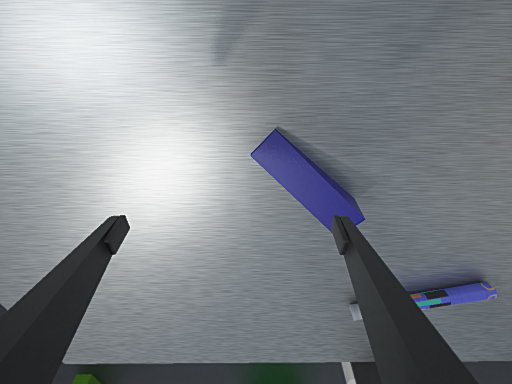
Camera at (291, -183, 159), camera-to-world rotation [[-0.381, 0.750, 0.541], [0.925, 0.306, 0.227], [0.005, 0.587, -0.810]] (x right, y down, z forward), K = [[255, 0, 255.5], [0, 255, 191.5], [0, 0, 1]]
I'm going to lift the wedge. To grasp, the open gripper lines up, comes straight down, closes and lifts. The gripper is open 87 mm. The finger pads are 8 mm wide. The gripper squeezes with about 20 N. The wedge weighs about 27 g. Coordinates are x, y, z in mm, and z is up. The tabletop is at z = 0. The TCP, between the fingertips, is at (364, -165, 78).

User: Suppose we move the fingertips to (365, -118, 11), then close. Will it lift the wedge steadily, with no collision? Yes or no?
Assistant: No
